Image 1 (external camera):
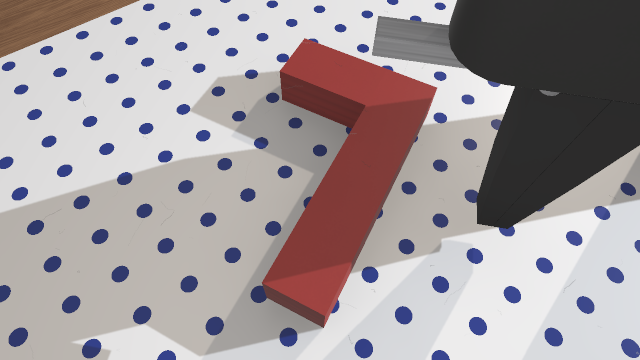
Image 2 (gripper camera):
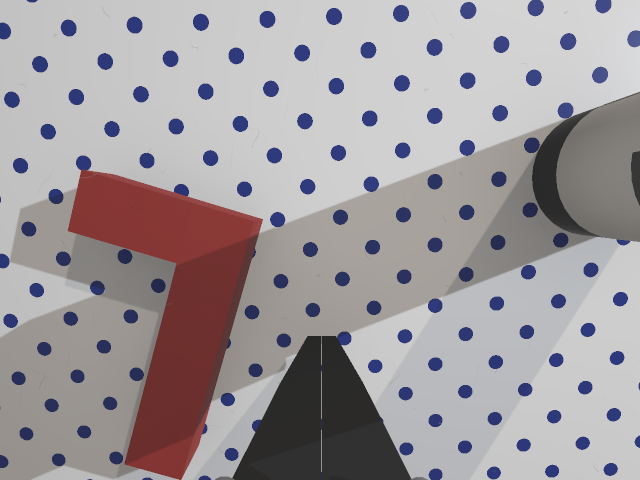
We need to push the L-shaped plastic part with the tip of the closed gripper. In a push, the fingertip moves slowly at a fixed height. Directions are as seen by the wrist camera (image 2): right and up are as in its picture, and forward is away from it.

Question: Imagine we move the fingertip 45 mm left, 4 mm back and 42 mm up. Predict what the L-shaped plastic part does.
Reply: It slides, and turns counterclockwise by about 20° (seen from above).

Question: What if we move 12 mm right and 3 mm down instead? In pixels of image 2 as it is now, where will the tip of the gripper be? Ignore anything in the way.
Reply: (349, 353)

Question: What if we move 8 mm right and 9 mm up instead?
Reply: (339, 327)

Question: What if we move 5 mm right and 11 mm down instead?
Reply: (333, 374)
